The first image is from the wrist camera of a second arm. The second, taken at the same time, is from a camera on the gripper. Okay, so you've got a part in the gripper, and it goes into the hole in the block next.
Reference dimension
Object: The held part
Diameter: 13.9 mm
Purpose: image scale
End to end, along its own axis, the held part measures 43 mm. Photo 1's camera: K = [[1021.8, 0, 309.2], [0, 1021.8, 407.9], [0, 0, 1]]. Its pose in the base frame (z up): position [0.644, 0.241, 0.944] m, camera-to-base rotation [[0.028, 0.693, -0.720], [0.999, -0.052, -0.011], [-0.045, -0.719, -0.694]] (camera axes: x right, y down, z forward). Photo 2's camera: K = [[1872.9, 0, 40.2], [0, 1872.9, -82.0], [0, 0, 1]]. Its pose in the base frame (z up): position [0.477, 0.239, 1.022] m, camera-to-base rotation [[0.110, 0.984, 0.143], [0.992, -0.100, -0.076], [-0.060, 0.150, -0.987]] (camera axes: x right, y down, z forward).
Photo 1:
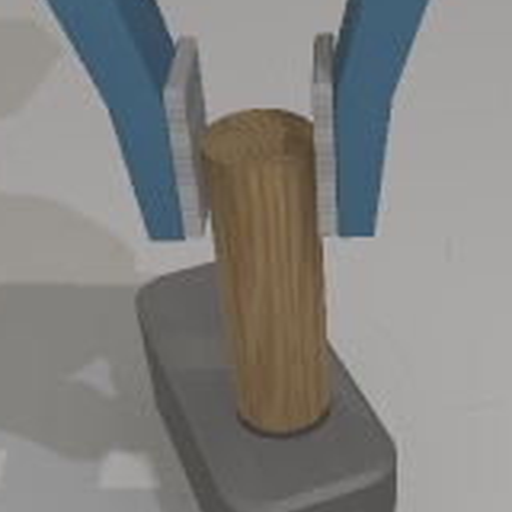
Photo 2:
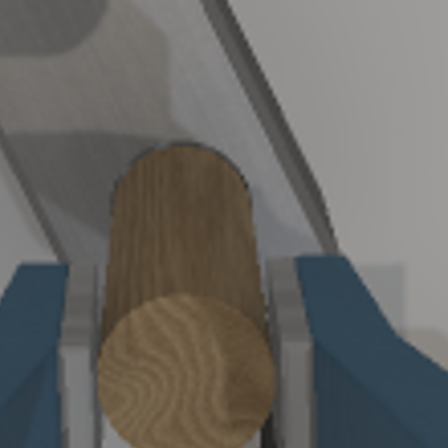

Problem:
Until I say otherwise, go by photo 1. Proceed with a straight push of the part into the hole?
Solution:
Yes. It's lined up and straight, so push it straight in.
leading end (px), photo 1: (283, 398)
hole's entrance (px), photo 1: (283, 405)
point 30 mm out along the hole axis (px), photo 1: (268, 236)
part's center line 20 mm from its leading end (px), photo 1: (272, 289)
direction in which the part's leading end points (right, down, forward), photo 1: [0.05, 0.72, 0.69]
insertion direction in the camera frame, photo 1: [0.05, 0.72, 0.69]
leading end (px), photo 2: (181, 213)
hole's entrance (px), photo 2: (181, 208)
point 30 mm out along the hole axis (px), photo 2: (186, 315)
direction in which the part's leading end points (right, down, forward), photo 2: [0.07, -0.15, 0.99]
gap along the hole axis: 1.5 mm
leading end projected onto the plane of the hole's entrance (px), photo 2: (181, 209)
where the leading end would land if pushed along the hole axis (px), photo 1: (283, 405)
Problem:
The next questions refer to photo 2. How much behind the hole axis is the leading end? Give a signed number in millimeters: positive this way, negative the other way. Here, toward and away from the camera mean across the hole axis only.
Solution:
0.0
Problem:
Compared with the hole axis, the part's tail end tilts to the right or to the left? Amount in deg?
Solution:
0 deg
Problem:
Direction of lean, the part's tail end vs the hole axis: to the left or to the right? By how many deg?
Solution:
0 deg
